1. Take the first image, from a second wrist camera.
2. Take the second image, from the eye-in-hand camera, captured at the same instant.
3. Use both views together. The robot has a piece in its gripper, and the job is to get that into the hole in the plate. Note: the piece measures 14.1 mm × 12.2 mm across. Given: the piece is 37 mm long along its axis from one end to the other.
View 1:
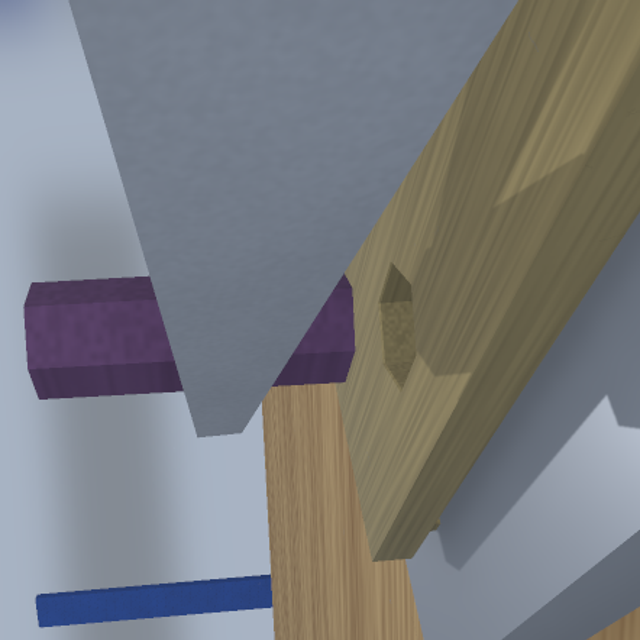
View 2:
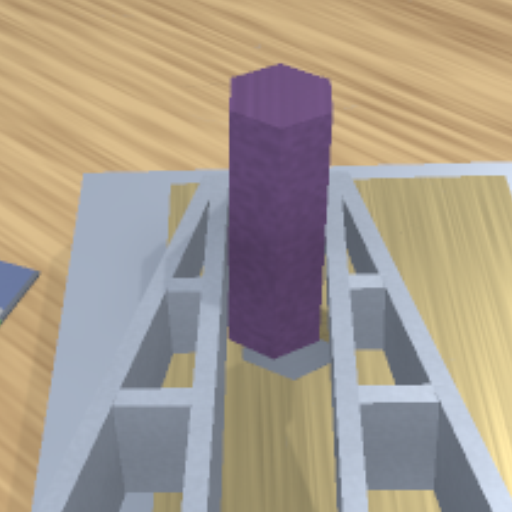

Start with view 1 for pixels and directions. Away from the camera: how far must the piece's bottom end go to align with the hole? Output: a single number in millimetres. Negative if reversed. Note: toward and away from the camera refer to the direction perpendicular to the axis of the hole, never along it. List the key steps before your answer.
View 1: tip at [342, 324], hole at [395, 327]
View 2: tip at [273, 321], hole at [291, 336]
Let g be the gap along the axis, d the offset away from view 1's camera, and s the offset downward in view 1
s ≈ -0.9 mm
In view 1 it looks 6.2 mm out along the axis: 0.96 g + 0.28 d = 6.2
In view 2 it looks -2.4 mm across the axis (right is positive): 0.54 d - 0.84 s = -2.4
Solving: g = 8.2 mm, d = -5.8 mm
=> 5.8
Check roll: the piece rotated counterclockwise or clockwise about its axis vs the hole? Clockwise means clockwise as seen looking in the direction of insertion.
clockwise
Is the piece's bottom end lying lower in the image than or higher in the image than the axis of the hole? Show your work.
Tip at [342, 324], hole at [395, 327]
Gap along the axis ≈ 8.2 mm
Pushed straight in, it lands at [409, 318]
Its miss has a component of 7.3 px up in the image
Scale that way ≈ 8.08 px/mm
Offset = 7.3 / 8.08 = 0.9 mm
=> higher
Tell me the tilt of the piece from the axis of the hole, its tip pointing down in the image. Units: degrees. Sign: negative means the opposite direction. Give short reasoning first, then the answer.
Tip at [342, 324]
30 mm back along its center line: [94, 338]
If it were straight, that would be at [94, 344]
The difference has a component of 6.0 px up in the image
At about 8.37 px/mm, that's 6.0 / 8.37 = 0.7 mm
Its rear end leans asin(0.7 / 30) = 1° that way, so its tip points down in the image
=> 1
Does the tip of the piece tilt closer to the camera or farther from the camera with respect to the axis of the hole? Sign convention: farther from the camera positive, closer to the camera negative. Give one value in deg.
-1
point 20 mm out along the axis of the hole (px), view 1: [240, 339]
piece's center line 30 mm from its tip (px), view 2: [279, 143]
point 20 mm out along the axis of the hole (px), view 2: [291, 228]
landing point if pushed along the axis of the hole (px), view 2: [273, 364]
